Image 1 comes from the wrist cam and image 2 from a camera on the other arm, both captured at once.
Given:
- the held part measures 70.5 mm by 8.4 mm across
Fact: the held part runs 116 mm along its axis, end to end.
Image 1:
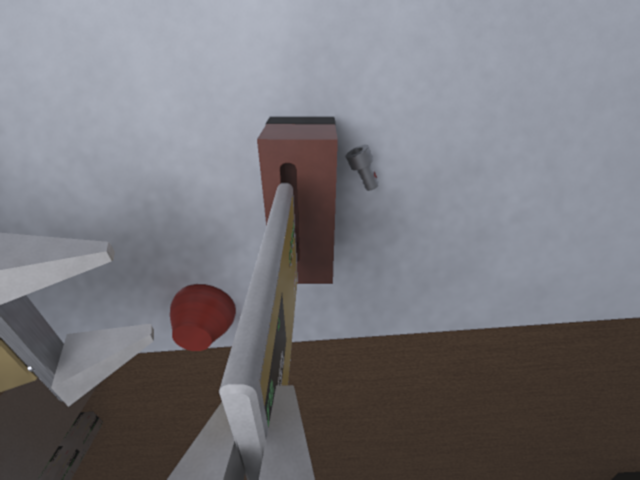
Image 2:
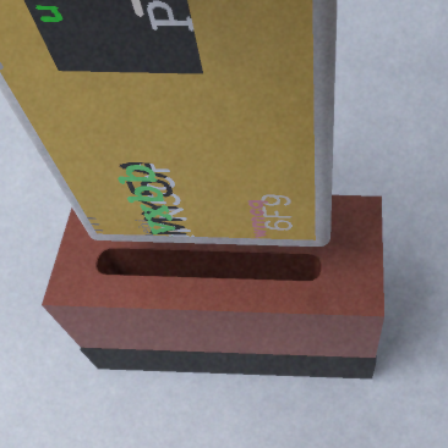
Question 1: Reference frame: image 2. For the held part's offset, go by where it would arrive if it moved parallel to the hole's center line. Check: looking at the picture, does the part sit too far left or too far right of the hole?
Too far right

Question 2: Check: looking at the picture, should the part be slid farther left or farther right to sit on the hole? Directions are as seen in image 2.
Farther left

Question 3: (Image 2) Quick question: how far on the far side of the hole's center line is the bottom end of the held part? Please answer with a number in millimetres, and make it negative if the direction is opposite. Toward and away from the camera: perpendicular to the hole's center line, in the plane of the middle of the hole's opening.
-1.3

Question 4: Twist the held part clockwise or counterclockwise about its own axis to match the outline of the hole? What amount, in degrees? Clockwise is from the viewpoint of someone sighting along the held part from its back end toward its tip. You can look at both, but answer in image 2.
0 degrees
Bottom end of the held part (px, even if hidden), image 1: (288, 237)
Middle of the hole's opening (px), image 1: (290, 217)
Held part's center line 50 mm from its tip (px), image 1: (279, 296)
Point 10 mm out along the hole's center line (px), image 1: (289, 225)
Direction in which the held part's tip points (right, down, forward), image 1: [0.00, -0.55, 0.84]
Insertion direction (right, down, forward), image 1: [0.00, -0.55, 0.84]
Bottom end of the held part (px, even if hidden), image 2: (210, 233)
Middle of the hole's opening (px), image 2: (208, 263)
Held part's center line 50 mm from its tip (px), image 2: (175, 115)
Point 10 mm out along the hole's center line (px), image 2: (203, 247)
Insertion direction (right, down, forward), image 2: [0.01, 0.53, 0.85]
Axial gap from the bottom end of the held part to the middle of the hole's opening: 18.5 mm
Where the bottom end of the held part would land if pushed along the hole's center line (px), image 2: (219, 264)
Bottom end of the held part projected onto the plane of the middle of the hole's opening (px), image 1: (291, 222)
